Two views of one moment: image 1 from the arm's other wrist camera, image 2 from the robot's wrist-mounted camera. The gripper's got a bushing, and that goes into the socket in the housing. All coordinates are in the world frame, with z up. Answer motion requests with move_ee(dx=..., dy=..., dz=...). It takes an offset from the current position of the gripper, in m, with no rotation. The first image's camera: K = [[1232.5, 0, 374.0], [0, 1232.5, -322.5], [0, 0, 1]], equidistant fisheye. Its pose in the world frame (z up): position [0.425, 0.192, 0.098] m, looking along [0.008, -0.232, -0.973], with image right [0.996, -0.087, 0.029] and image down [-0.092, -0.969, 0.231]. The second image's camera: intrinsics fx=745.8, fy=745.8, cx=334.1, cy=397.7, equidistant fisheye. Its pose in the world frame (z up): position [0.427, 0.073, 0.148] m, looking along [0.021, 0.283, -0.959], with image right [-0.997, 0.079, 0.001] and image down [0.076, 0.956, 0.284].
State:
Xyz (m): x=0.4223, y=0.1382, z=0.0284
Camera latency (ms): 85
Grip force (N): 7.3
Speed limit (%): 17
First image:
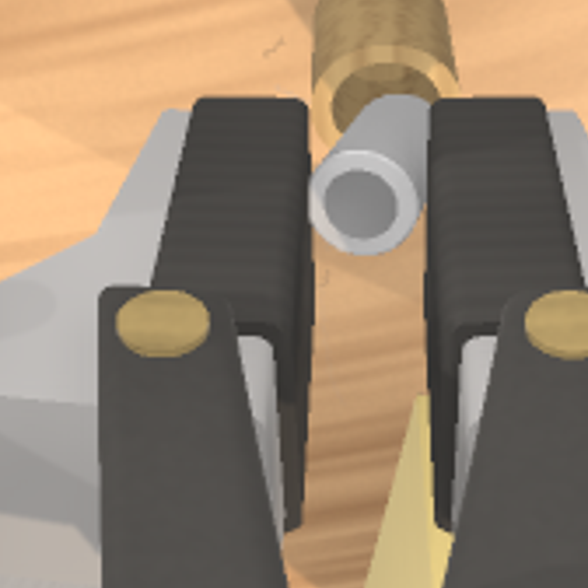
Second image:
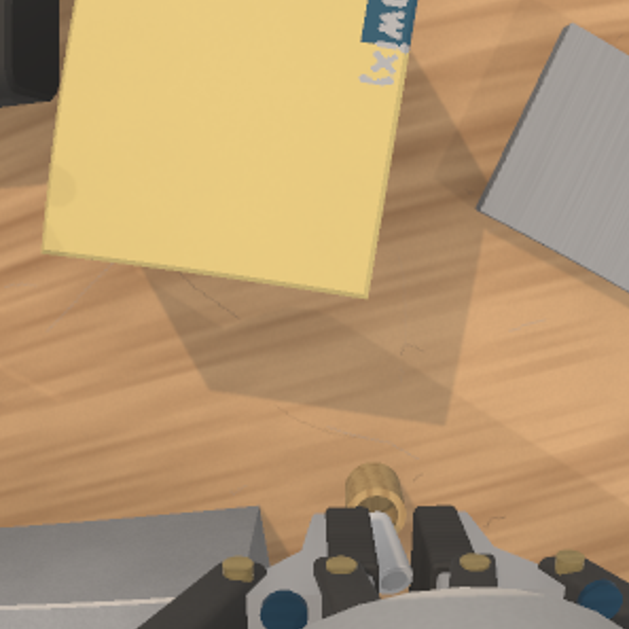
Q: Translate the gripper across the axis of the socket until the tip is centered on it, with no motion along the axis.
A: move_ee(dx=-0.0009, dy=0.0000, dz=0.0000)

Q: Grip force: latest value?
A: 7.3 N

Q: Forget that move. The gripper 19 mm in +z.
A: move_ee(dx=0.0000, dy=0.0000, dz=0.0190)
